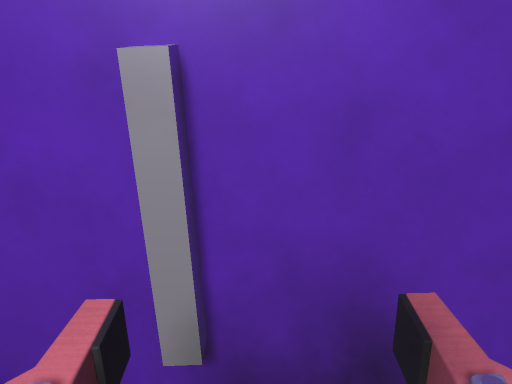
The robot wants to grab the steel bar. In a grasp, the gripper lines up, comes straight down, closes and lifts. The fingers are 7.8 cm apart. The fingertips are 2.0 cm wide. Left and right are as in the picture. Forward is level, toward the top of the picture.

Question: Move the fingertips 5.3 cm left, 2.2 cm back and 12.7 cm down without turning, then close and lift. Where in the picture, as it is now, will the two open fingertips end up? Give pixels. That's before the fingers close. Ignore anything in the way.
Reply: (101, 219) and (234, 216)

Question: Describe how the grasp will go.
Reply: It's held firmly, and lifts cleanly.
